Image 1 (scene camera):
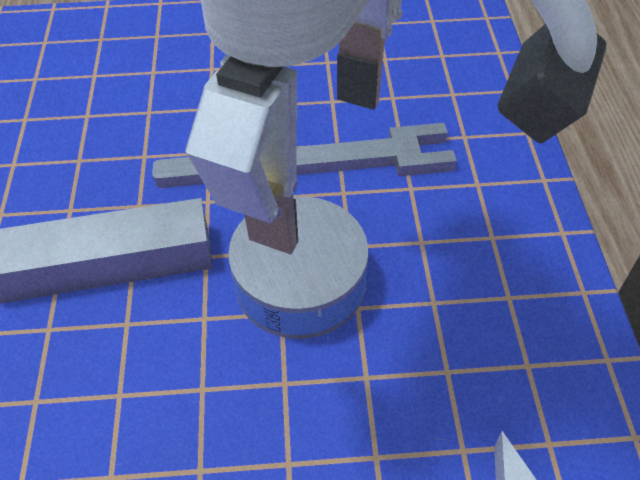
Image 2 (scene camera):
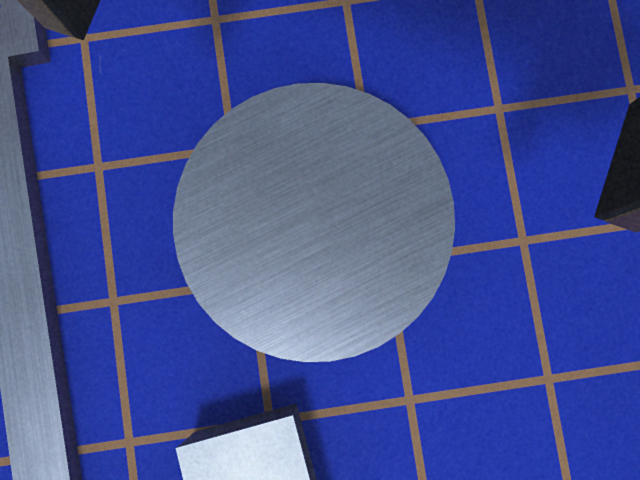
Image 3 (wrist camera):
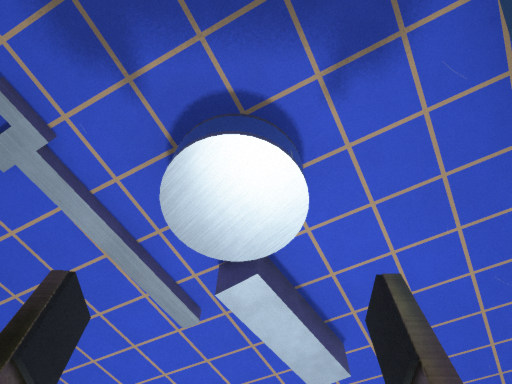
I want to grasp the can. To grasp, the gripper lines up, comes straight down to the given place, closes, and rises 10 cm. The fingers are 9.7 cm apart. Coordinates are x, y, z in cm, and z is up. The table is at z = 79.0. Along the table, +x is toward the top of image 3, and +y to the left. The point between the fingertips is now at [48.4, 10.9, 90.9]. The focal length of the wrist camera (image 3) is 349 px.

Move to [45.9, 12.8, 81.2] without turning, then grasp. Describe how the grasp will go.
A finger hits the can on the way in.
